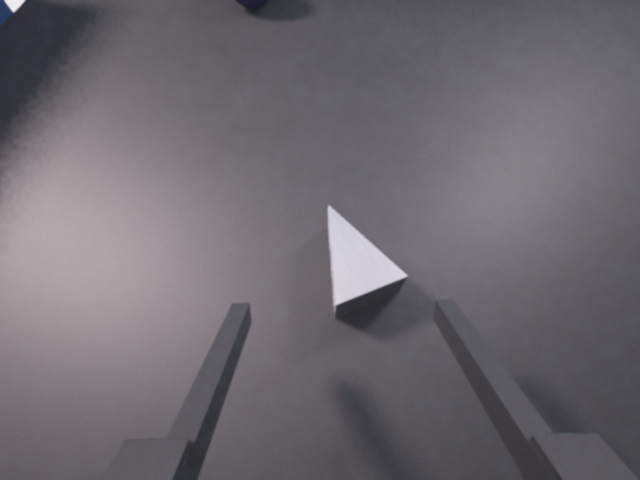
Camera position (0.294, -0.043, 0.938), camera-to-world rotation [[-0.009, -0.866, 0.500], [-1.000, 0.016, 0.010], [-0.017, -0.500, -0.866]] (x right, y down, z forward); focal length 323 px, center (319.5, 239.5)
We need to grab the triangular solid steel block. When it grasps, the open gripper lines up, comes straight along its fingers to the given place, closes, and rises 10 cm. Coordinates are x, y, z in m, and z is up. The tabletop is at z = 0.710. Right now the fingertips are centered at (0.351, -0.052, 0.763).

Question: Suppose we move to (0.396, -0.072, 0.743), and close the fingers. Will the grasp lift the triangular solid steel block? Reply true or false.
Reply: false

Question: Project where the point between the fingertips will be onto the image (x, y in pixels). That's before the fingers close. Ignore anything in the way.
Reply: (367, 253)

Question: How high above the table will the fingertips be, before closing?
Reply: 0.033 m

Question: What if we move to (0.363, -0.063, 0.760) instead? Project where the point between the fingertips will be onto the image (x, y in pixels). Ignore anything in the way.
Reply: (359, 290)

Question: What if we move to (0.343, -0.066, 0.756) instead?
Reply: (365, 326)
